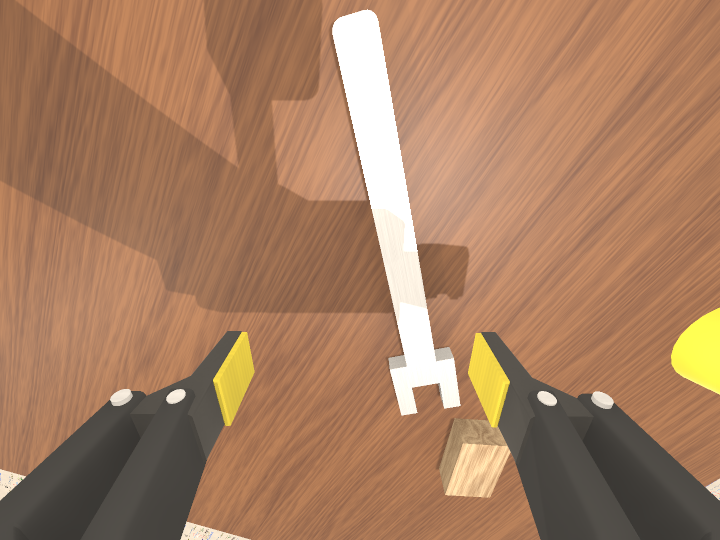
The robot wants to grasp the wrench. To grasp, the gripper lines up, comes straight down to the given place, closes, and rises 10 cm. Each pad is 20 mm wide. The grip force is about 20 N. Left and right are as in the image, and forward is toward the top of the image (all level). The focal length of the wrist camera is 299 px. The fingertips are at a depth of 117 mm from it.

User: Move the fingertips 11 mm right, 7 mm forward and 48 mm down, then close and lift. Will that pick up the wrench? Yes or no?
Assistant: Yes

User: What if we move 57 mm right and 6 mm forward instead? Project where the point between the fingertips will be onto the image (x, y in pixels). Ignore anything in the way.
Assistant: (511, 340)

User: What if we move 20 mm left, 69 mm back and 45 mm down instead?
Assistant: (328, 391)

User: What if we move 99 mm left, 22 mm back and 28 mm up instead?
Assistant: (68, 456)

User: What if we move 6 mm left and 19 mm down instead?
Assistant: (348, 324)

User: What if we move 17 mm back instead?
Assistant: (361, 384)

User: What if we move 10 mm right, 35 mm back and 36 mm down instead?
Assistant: (380, 359)
